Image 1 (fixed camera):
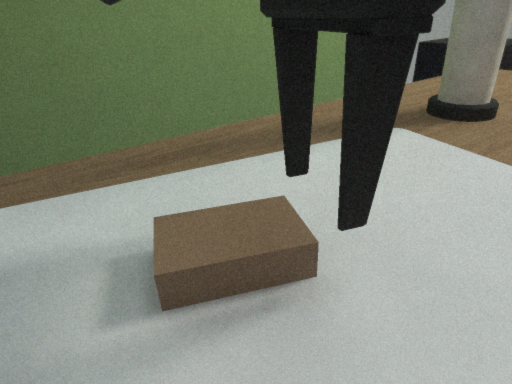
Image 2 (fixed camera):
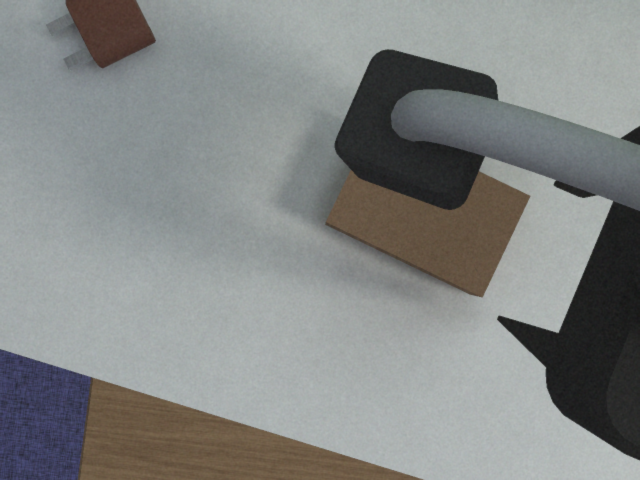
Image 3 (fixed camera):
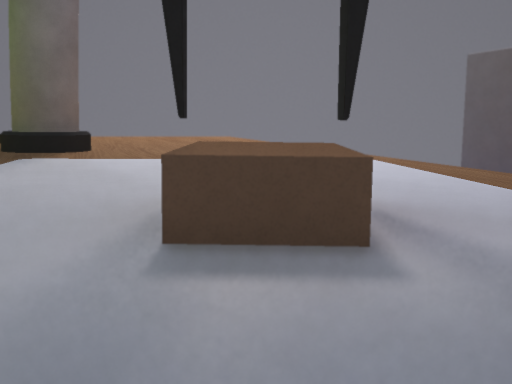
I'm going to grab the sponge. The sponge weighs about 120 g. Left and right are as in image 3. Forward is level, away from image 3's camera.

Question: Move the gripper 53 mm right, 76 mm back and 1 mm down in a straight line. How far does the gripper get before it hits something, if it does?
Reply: All the way
